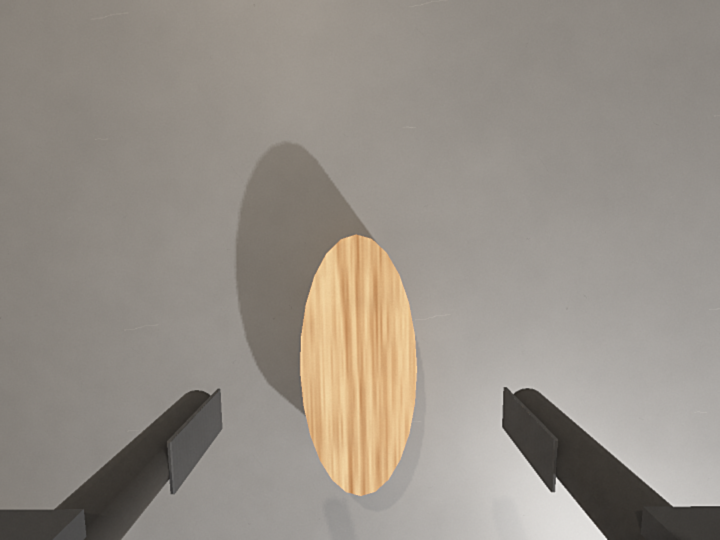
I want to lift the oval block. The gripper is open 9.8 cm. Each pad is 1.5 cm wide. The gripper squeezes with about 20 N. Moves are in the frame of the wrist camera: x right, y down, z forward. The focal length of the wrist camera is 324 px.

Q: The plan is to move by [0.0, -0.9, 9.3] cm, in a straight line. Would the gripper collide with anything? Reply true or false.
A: false

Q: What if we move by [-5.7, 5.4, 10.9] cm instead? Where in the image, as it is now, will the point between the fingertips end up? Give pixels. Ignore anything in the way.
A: [277, 418]
